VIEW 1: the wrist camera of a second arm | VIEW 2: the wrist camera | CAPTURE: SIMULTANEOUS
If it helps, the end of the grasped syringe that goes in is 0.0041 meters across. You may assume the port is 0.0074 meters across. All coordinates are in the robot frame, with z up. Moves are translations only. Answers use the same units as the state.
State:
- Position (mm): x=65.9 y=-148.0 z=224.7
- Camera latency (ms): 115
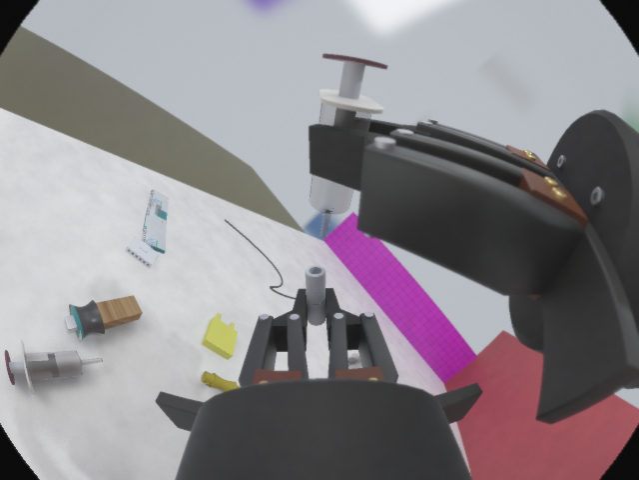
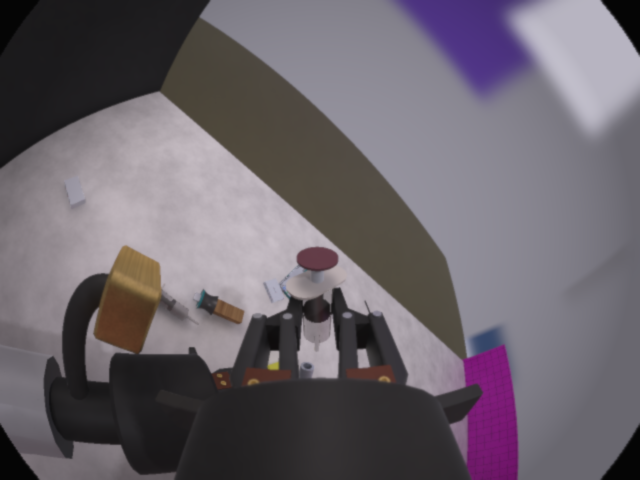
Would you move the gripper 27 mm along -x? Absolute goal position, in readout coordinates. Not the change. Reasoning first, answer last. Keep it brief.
Now at x=65.9 y=-148.0 z=224.7
Move by x=-27.0 y=0.0 z=0.0
x: 65.9 - 27.0 = 38.9
y: -148.0 + 0.0 = -148.0
z: 224.7 + 0.0 = 224.7
So: x=38.9 y=-148.0 z=224.7
